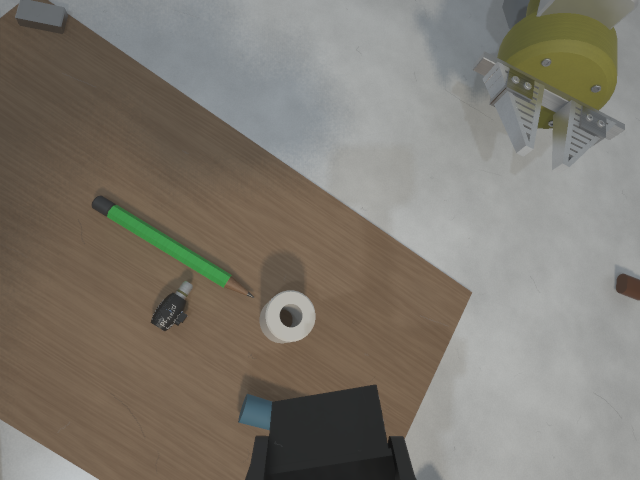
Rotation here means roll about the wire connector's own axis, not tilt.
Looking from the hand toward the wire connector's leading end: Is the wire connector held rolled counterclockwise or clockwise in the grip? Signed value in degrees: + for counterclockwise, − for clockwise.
13
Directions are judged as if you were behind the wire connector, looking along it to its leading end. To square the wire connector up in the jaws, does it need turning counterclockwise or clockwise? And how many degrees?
13° clockwise
